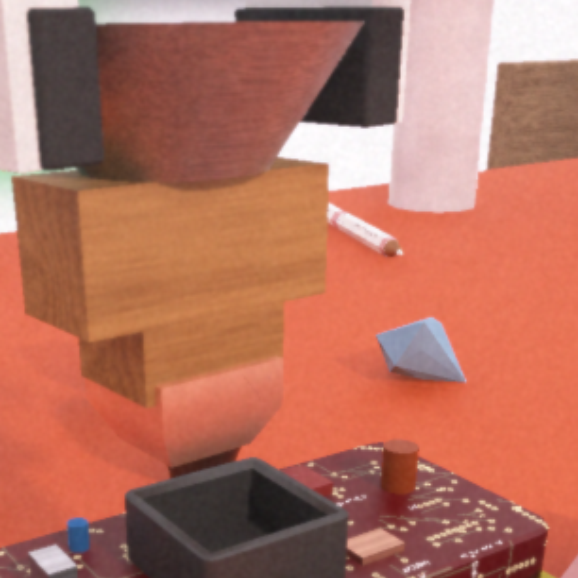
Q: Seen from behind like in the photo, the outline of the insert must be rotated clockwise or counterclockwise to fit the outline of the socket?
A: clockwise
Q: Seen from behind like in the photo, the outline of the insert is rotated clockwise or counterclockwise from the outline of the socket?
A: counterclockwise
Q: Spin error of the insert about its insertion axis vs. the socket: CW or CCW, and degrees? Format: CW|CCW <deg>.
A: CCW 4
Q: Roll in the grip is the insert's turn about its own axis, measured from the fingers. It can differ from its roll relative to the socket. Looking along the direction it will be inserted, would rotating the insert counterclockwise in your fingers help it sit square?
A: Yes
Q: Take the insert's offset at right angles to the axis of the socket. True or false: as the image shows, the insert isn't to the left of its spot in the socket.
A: False
